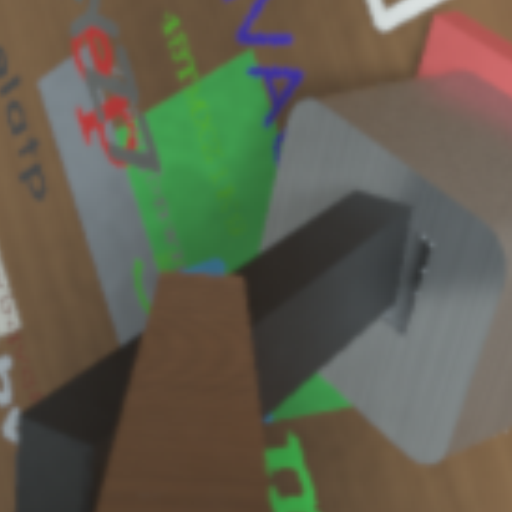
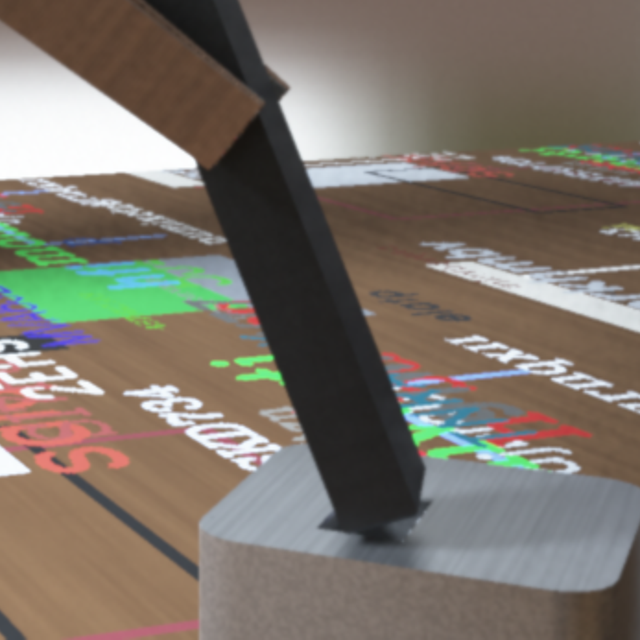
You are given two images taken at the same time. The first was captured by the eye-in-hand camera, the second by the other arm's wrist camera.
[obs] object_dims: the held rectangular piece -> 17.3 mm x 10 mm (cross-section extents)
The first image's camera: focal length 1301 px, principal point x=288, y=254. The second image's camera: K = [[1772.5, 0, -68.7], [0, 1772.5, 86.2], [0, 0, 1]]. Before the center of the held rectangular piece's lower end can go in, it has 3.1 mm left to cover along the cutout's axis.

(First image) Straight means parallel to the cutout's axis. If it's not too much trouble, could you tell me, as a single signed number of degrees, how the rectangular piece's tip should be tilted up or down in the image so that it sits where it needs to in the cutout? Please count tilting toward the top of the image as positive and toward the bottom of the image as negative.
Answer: -11°
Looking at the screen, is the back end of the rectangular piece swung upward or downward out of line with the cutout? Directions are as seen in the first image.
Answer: downward
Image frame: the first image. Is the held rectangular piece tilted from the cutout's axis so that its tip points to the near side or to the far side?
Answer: Far side
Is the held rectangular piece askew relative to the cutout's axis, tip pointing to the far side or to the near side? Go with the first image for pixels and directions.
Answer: Far side
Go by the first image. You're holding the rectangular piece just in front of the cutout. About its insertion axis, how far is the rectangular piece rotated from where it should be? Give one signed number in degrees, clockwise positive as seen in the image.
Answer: -9°
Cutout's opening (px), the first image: x=394, y=274
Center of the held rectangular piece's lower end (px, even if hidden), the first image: x=377, y=245
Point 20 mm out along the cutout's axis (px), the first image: x=303, y=304
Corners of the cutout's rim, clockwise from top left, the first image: x=386, y=212, x=430, y=246, x=403, y=335, x=361, y=300
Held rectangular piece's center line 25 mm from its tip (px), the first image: x=306, y=300
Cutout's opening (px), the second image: x=376, y=513
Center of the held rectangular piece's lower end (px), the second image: x=387, y=504
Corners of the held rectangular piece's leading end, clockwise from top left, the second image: x=361, y=492, x=422, y=475, x=415, y=516, x=349, y=534
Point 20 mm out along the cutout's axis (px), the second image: x=377, y=367
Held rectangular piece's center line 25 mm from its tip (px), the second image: x=316, y=327
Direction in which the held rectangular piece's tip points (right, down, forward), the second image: [0.37, 0.93, -0.01]
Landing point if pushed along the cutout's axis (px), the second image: x=387, y=527
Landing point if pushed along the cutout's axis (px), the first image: x=391, y=241
